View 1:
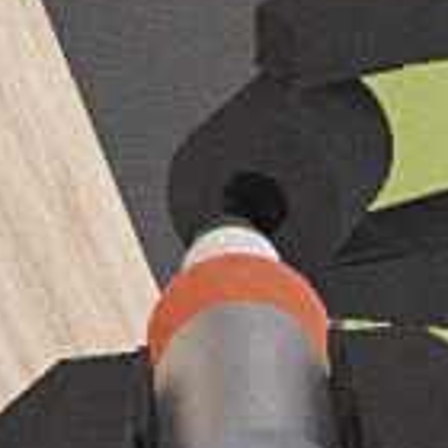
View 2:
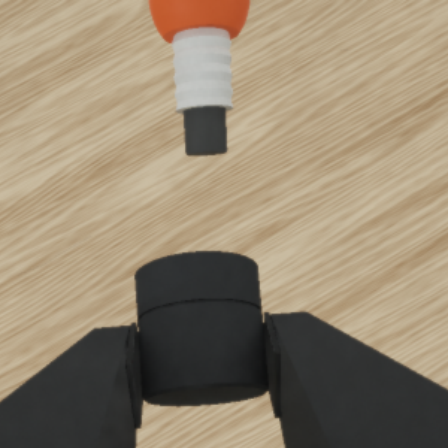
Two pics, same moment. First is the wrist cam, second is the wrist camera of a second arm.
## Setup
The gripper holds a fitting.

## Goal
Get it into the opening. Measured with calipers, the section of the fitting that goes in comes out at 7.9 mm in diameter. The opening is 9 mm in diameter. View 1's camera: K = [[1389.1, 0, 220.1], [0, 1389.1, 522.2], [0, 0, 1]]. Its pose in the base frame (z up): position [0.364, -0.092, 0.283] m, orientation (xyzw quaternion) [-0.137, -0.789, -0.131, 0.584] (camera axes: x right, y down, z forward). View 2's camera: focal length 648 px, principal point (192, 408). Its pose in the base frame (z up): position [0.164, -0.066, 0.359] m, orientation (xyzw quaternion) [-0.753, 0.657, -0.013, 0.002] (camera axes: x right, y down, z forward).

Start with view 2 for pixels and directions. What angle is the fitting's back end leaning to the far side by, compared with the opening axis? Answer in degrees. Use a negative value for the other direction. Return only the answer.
-23
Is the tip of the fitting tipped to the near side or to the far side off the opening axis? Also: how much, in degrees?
Far side, 23 degrees
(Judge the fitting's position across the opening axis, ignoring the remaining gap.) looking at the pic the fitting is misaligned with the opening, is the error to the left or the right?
to the right
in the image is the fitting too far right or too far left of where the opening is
too far right
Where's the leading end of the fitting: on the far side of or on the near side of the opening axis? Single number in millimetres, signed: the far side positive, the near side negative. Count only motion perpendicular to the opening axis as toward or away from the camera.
-5.3
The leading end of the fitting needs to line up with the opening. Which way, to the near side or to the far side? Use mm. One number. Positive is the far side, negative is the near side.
5.3
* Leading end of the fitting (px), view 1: (228, 249)
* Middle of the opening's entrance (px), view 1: (252, 206)
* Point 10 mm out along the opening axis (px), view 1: (223, 237)
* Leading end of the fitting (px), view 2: (206, 153)
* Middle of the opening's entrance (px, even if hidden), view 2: (196, 274)
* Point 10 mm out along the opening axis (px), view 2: (192, 224)
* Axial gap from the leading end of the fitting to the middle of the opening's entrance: 21.3 mm
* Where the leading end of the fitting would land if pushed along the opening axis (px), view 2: (215, 262)
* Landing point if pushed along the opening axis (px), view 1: (291, 181)
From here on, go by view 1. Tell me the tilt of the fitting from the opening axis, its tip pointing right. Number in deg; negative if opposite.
-23
